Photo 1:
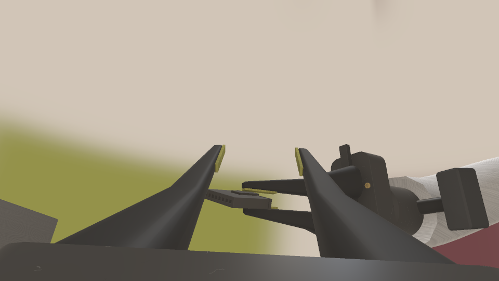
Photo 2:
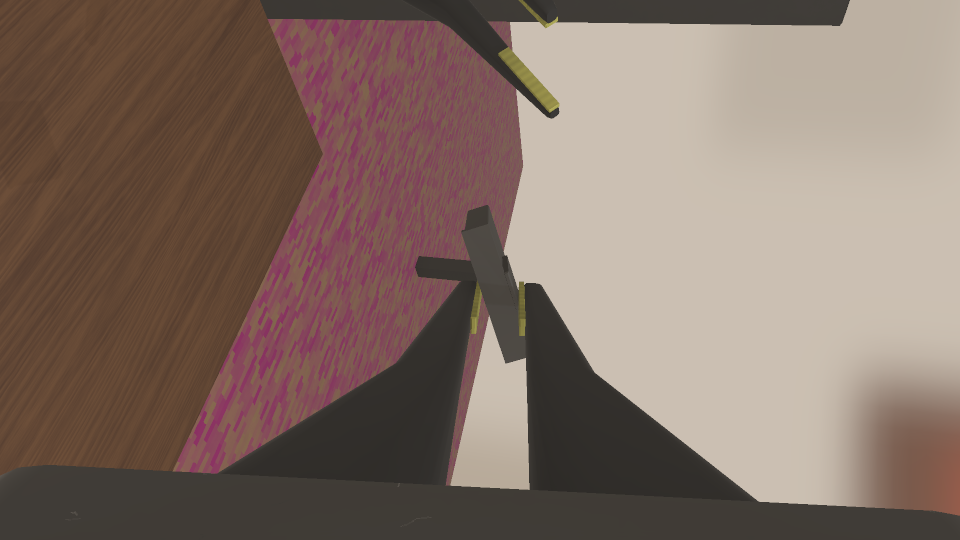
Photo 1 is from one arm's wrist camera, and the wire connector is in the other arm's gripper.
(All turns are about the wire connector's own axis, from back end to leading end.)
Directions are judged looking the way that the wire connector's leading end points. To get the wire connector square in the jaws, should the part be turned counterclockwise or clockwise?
Clockwise
